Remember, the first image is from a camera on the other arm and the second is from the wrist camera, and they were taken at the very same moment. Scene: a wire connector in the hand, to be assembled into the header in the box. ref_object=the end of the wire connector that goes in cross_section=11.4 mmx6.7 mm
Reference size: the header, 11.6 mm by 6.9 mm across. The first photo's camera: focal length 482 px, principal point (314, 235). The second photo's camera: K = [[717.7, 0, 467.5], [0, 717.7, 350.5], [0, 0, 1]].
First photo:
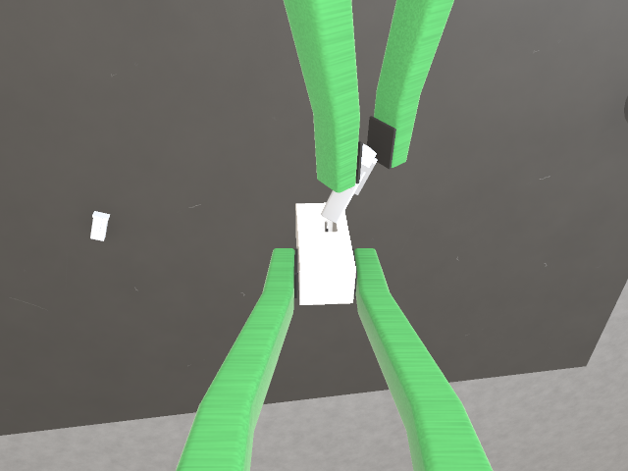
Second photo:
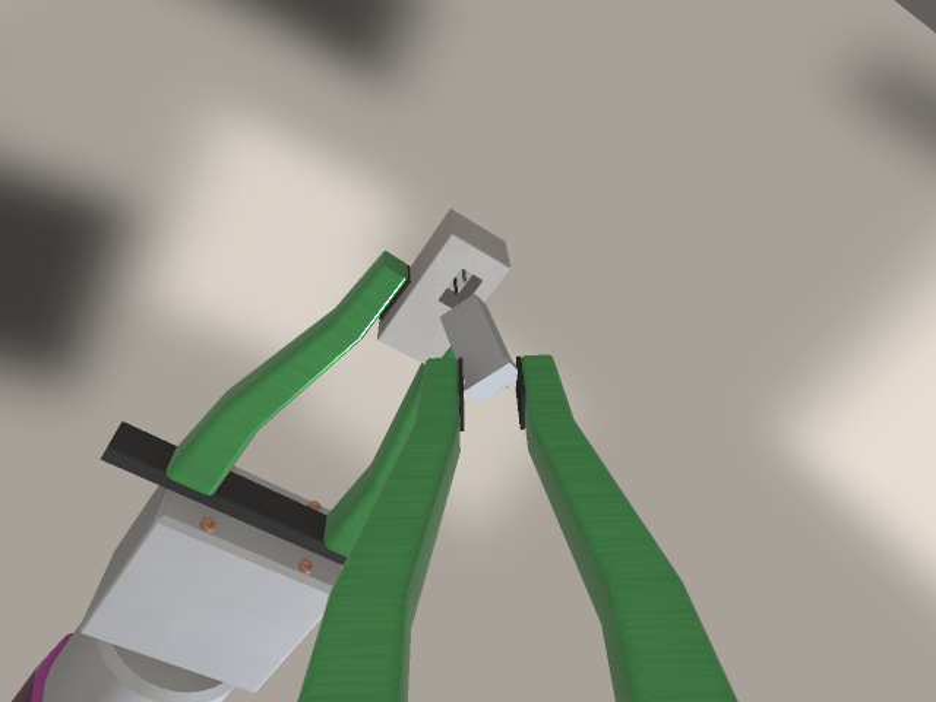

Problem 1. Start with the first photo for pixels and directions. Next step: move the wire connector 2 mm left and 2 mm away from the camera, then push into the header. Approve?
No. Tilt the wire connector's tail end 21° left, pivoting on its tip. Twist it 23° counterclockwise, as seen from its tail end. Then make that move, and slide it straight in.
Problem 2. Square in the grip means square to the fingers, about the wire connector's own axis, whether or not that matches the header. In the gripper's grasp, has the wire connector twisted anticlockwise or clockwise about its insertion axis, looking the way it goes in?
Anticlockwise
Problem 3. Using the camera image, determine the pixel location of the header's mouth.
(326, 222)
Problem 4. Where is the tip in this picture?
(333, 211)
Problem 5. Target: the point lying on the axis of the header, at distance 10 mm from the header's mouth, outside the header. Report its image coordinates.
(327, 199)
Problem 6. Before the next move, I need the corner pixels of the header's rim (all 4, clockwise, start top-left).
(316, 213), (334, 212), (337, 231), (318, 232)
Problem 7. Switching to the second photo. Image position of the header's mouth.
(460, 290)
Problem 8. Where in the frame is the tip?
(463, 311)
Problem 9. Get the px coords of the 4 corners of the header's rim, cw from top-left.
(461, 267), (483, 280), (459, 312), (437, 300)
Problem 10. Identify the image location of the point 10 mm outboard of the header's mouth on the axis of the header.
(461, 309)
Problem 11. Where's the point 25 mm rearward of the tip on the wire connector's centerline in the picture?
(493, 382)
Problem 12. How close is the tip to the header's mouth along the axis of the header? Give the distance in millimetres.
6 mm
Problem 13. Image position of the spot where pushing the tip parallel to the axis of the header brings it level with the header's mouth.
(462, 299)
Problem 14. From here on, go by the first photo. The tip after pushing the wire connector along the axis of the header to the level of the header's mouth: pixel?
(332, 225)
